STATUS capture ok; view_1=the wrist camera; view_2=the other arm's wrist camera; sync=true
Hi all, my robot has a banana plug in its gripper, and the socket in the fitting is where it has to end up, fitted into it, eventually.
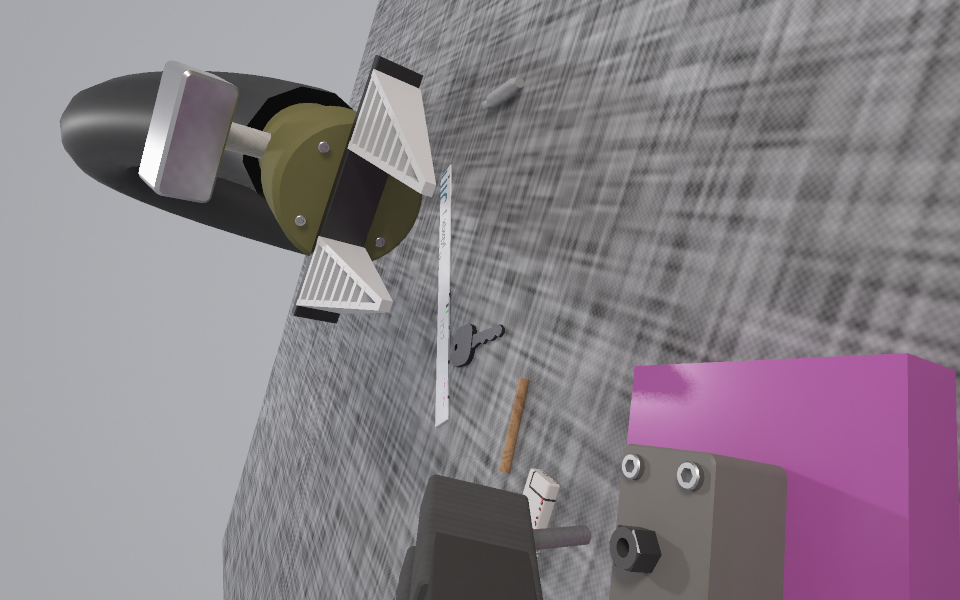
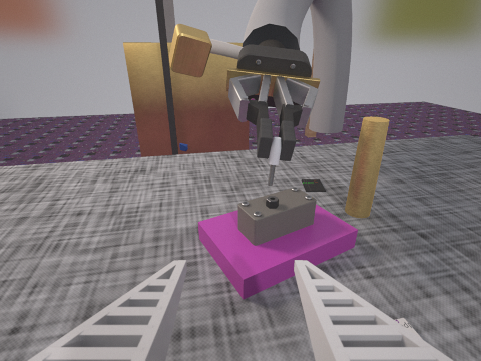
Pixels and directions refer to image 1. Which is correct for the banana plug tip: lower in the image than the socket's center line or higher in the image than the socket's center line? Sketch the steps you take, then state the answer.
Leading end at [587, 534], socket at [622, 547]
Gap along the axis ≈ 11.7 mm
Pushed straight in, it lands at [628, 538]
Its miss has a component of 9.9 px toward the top of the picture
Scale that way ≈ 4.77 px/mm
Offset = 9.9 / 4.77 = 2.1 mm
Final answer: Higher
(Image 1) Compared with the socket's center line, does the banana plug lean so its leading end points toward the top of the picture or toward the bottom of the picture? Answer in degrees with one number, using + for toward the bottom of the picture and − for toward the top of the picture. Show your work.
Leading end at [587, 534]
10 mm back along its center line: [549, 538]
If it were straight, that would be at [549, 531]
The difference has a component of 7.0 px toward the bottom of the picture
At about 5.13 px/mm, that's 7.0 / 5.13 = 1.4 mm
Its back end leans asin(1.4 / 10) = 8° that way, so its leading end points toward the top of the picture
Final answer: -8
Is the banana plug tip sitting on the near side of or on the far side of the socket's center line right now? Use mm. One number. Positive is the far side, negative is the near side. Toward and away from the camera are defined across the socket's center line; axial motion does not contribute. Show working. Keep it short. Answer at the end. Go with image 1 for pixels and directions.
Image 1: leading end at [587, 534], socket at [622, 547]
Image 2: leading end at [269, 185], socket at [272, 198]
Let g be the gap along the axis, d the offset away from image 1's camera, and s the offset downward in image 1
s ≈ -2.1 mm
In image 1 it looks 7.5 mm out along the axis: 0.74 g + 0.67 d + 0.01 s = 7.5
In image 2 it looks 10.1 mm out along the axis: 0.88 g - 0.33 d + 0.35 s = 10.1
Solving: g = 11.7 mm, d = -1.7 mm
Final answer: -1.7
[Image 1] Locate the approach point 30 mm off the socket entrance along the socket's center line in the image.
[510, 538]
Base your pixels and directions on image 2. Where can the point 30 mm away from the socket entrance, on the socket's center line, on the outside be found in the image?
[274, 163]
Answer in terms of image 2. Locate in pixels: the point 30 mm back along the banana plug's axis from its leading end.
[275, 148]
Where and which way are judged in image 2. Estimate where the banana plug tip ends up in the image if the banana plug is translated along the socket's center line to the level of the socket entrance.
[269, 198]
